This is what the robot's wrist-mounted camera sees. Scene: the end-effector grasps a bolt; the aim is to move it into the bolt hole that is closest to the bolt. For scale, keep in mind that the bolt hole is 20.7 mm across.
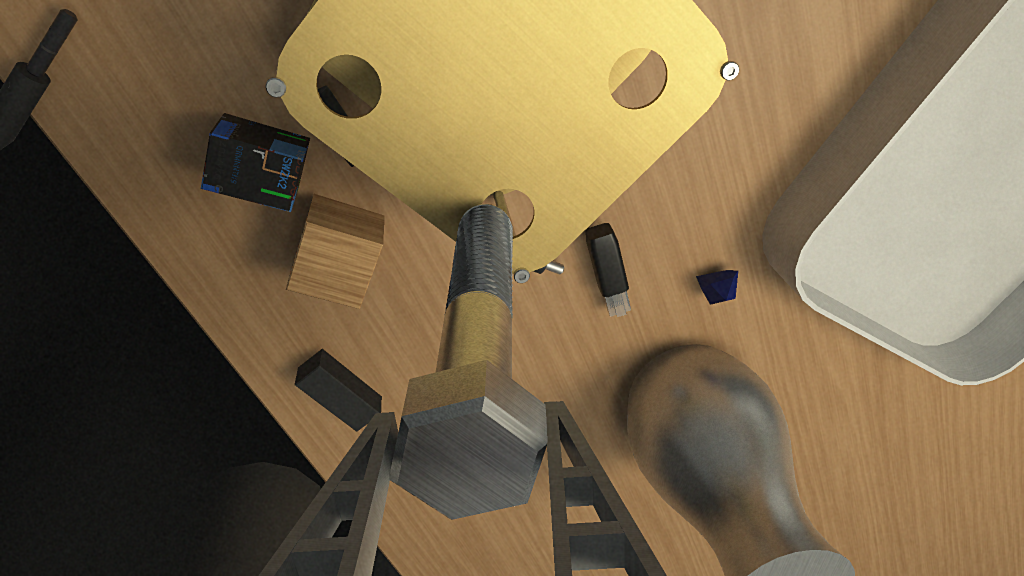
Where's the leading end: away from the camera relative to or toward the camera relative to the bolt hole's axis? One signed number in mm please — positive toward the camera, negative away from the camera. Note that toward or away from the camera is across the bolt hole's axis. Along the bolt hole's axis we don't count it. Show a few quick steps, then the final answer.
Leading end at (485, 227), bolt hole at (506, 214)
Gap along the axis ≈ 2.2 mm
Pushed straight in, it lands at (485, 225)
Its miss has a component of 4.4 px away from the camera
Scale that way ≈ 2.45 px/mm
Offset = 4.4 / 2.45 = 1.8 mm
Final answer: -1.8
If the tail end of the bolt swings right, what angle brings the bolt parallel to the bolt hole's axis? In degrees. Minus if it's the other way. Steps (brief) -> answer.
Leading end at (485, 227)
50 mm back along its center line: (480, 295)
If it were straight, that would be at (501, 299)
The difference has a component of 19.8 px left
At about 3.28 px/mm, that's 19.8 / 3.28 = 6.0 mm
Its tail end leans asin(6.0 / 50) = 7° that way, so its leading end points right
Final answer: +7
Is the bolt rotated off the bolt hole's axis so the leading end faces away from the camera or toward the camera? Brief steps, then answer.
If it were straight, the bolt would be seen about 27° from end-on
It's seen about 24° from end-on
Its tail end leans 27 - 24 = 3° toward the camera, so its leading end points away from the camera
Final answer: Away
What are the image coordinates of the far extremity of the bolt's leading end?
(491, 249)
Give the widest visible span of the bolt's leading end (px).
49 px
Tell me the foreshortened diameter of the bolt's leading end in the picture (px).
45 px
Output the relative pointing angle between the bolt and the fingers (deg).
0 deg
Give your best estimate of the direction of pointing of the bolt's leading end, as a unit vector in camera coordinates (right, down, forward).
[0.00, -0.48, 0.87]
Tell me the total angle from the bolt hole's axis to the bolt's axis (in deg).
8 deg
